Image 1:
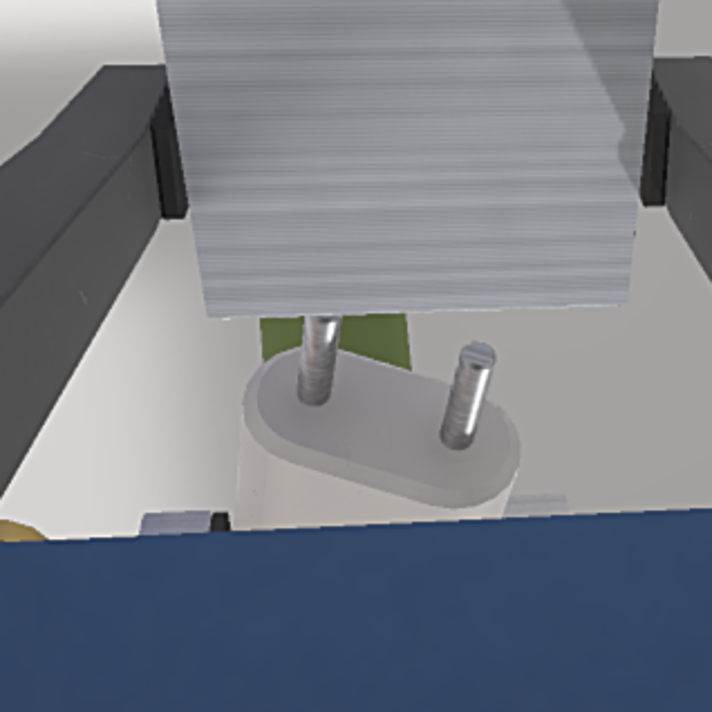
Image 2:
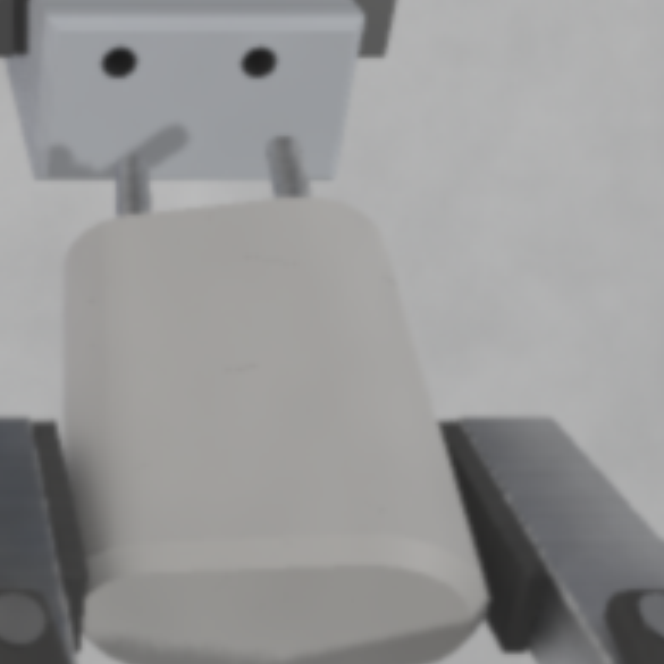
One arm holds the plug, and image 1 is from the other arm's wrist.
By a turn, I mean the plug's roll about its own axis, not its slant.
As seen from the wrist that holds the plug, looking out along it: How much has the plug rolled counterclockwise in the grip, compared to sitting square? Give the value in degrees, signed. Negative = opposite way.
17
